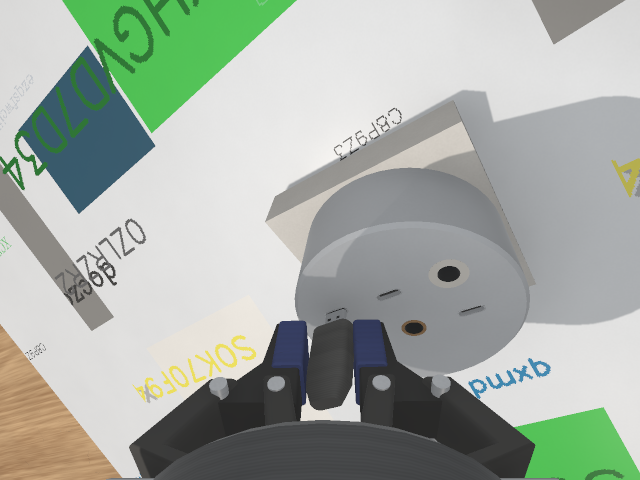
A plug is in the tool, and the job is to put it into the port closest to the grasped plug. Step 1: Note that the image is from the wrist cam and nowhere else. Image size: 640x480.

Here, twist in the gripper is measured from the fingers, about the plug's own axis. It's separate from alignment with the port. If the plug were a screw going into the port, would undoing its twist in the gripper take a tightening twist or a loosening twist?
It would take a tightening twist of 31 degrees.
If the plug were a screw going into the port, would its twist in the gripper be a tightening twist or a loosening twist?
It would be a loosening twist of 31 degrees.
